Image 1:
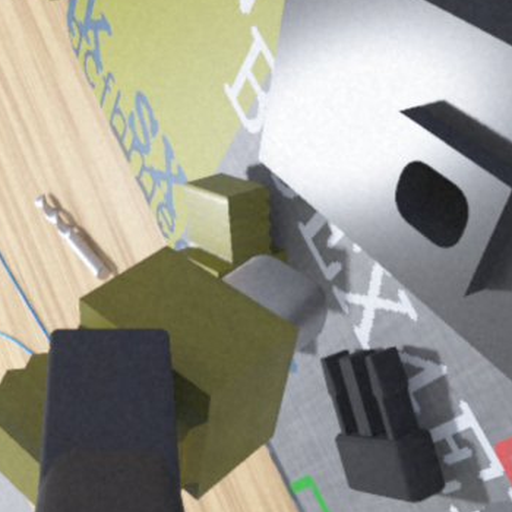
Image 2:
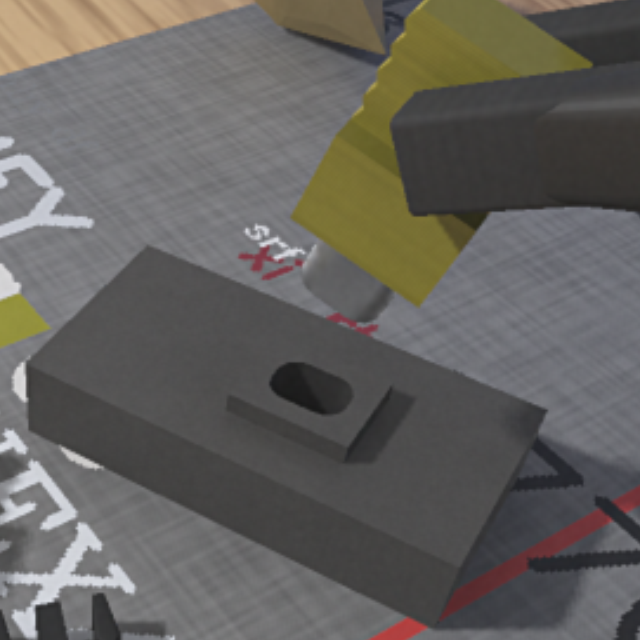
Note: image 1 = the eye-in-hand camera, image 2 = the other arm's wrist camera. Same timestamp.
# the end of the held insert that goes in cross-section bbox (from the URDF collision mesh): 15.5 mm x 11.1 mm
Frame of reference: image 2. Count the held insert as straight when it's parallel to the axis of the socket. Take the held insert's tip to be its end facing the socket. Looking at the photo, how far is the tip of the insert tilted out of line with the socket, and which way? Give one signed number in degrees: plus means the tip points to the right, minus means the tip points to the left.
-16°

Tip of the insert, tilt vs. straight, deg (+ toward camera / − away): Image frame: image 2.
-6°

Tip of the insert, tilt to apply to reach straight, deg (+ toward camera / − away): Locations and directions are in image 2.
6°

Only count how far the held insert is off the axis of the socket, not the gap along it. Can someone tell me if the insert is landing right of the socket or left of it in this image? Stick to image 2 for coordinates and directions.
It's landing right of it.

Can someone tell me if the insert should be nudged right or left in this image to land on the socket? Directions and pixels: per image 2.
It should be nudged left.

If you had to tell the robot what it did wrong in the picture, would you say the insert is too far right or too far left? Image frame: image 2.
I'd say it's too far right.

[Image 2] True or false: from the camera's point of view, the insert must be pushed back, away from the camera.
True

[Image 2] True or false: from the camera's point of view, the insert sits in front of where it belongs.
True
